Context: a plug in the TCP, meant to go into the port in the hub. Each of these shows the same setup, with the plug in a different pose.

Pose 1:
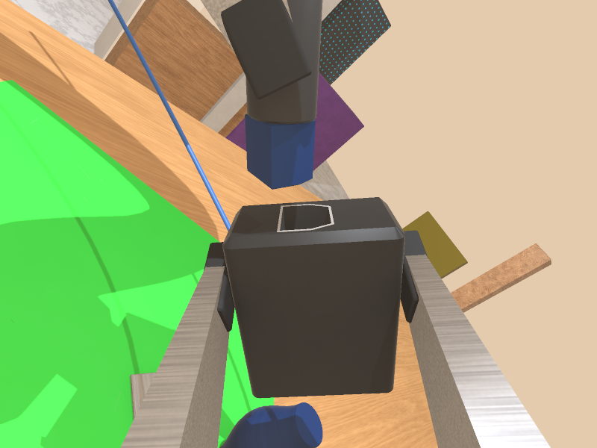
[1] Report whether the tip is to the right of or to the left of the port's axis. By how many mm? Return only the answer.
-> Left, 6.2 mm
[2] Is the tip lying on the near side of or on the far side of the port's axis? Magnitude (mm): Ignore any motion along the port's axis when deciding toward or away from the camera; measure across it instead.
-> Far side, 2.2 mm

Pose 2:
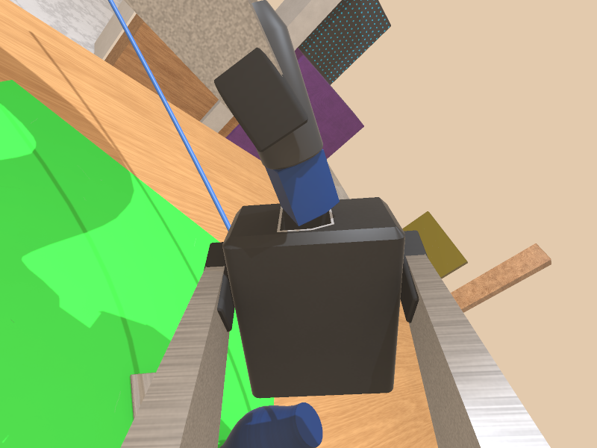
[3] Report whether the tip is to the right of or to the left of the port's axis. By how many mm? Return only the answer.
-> Right, 1.7 mm
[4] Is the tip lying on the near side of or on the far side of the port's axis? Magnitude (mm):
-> Far side, 0.8 mm

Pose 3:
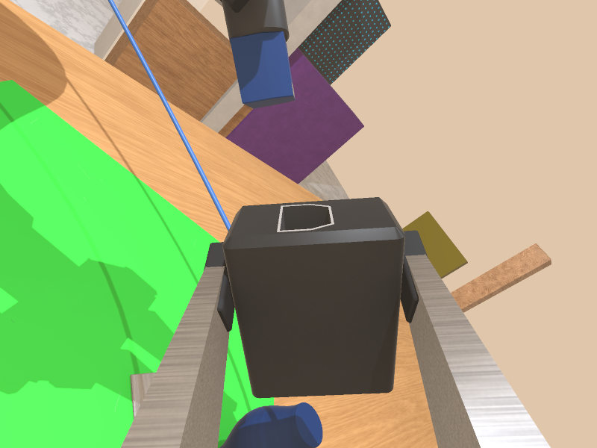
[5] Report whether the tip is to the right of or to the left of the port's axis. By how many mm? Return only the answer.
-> Left, 7.3 mm
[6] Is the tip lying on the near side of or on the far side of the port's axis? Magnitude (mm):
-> Far side, 14.4 mm
